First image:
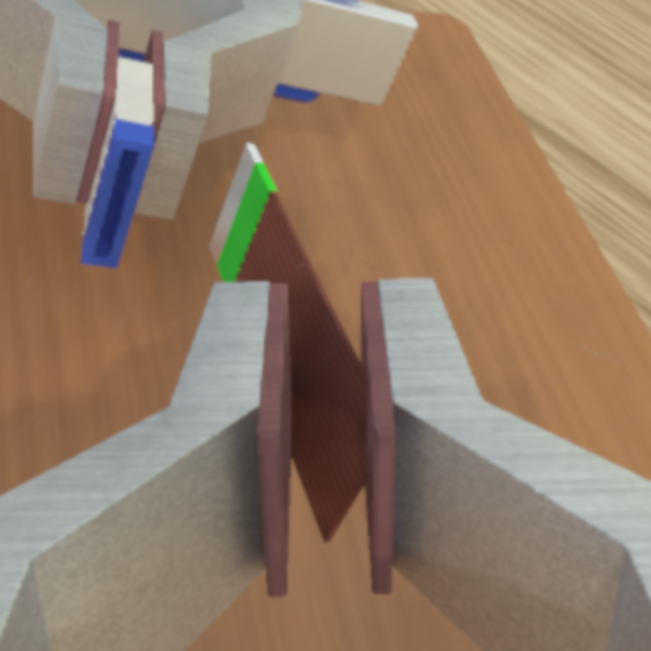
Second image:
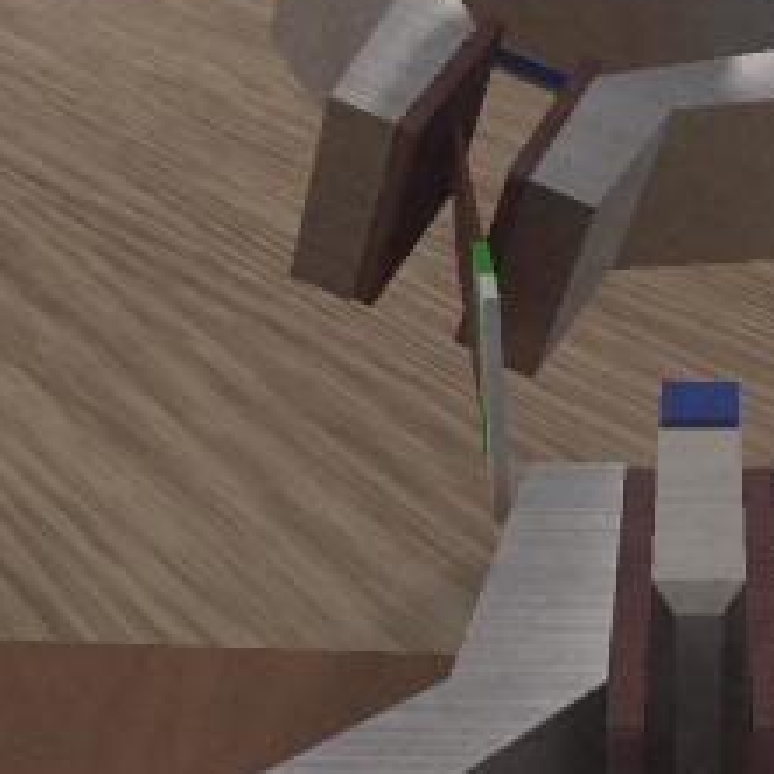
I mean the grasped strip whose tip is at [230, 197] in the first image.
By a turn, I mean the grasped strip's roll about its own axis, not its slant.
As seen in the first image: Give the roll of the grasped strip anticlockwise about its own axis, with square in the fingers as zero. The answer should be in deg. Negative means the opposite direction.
-22
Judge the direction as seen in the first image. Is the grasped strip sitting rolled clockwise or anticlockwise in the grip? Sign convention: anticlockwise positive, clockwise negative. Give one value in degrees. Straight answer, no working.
-22
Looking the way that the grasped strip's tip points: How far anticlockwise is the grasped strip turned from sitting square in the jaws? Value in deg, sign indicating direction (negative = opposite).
-22
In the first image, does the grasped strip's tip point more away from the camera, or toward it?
away
